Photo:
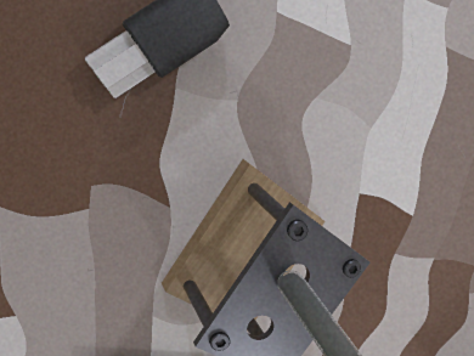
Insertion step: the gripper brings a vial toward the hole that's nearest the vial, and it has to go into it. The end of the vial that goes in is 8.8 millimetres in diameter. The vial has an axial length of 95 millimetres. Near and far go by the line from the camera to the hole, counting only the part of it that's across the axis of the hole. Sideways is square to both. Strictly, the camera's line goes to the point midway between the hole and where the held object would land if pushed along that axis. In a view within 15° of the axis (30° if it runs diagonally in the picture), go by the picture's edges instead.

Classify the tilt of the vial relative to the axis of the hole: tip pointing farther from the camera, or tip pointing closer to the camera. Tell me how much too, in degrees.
closer, 6°

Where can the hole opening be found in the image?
(296, 277)

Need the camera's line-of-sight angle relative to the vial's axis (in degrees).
38°

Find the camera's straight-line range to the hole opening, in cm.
17.9 cm

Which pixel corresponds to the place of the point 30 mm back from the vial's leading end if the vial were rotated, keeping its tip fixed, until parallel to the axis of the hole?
(326, 323)

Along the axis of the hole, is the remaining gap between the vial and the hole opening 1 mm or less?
yes

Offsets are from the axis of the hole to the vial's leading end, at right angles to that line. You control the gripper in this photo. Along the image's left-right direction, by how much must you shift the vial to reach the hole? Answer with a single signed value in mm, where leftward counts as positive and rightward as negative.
-2.6 mm

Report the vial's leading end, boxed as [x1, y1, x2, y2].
[277, 270, 300, 291]

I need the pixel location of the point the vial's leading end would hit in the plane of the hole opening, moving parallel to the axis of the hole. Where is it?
(288, 279)

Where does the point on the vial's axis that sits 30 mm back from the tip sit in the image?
(327, 334)

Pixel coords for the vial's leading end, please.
(289, 280)

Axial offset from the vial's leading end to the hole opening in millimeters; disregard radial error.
0.8 mm

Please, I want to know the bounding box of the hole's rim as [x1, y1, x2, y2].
[282, 264, 309, 290]
